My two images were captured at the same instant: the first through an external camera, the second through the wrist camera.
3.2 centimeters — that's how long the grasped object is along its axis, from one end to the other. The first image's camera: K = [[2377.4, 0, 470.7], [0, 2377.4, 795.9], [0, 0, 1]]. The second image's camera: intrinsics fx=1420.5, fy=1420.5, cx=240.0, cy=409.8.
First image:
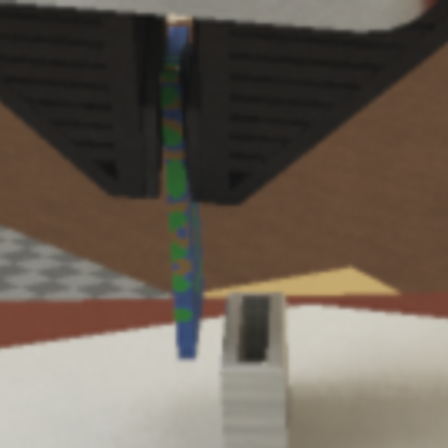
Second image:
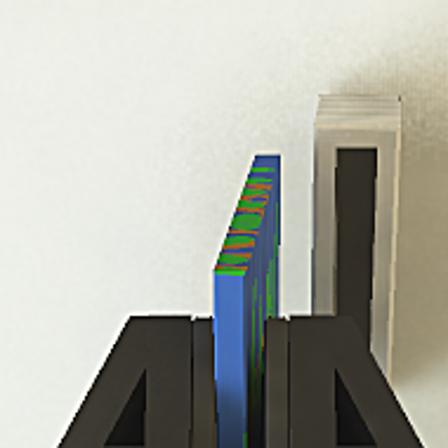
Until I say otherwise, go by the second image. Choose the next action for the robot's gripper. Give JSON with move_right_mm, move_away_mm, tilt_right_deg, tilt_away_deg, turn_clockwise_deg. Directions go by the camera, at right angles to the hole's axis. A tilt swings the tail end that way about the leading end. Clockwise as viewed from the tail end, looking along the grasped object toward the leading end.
{"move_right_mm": 7.3, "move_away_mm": -0.9, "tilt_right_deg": 0, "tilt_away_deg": 0, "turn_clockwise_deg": 0}

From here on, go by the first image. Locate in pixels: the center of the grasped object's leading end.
(191, 327)

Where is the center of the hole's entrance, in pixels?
(254, 327)

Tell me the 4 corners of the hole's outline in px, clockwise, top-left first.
(242, 296), (270, 295), (267, 362), (236, 363)

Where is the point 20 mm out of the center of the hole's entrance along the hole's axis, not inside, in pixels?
(246, 156)

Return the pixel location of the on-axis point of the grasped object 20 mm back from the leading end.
(181, 156)

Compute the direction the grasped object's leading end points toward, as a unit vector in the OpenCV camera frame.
[0.00, 0.88, 0.48]

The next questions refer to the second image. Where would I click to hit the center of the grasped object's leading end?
(267, 291)

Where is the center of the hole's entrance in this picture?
(352, 293)

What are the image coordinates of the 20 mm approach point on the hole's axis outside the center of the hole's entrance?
(346, 380)

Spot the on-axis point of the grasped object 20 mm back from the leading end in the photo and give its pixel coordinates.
(246, 378)

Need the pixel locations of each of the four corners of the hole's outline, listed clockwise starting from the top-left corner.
(335, 147), (377, 147), (367, 428), (329, 426)

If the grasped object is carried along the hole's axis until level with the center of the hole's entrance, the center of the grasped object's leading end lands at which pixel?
(267, 290)

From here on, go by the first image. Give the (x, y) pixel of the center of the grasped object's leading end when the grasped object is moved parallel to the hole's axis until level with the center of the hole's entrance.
(191, 329)
